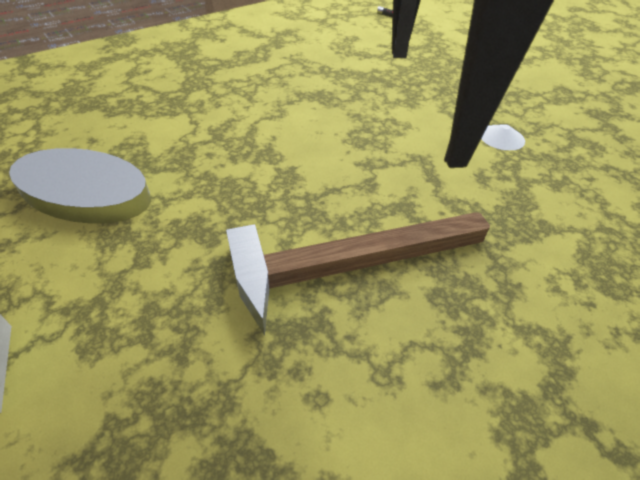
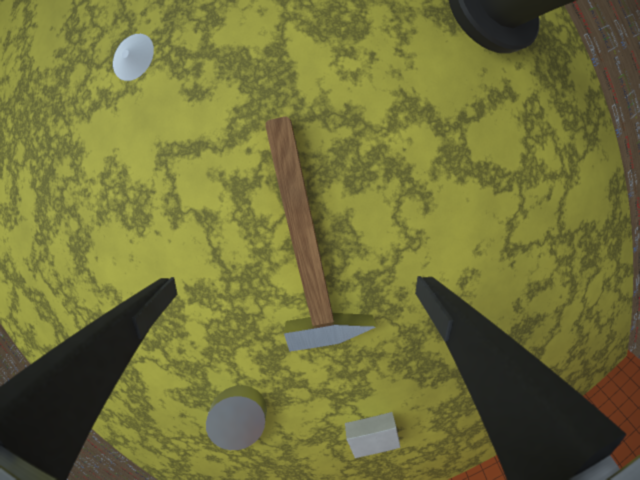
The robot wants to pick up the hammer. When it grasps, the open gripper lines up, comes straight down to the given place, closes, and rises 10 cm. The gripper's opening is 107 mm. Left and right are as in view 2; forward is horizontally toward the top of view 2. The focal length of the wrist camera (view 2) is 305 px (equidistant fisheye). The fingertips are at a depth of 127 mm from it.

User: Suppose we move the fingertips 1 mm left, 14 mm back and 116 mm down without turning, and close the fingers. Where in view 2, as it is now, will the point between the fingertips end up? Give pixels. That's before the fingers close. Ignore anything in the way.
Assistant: (302, 237)

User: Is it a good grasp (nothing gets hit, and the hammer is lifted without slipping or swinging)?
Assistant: No.

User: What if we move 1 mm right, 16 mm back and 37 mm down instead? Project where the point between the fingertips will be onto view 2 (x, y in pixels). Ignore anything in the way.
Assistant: (299, 284)

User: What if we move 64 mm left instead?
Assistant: (157, 284)

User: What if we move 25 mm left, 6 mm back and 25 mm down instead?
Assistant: (247, 275)

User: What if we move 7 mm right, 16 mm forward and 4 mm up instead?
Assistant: (309, 255)
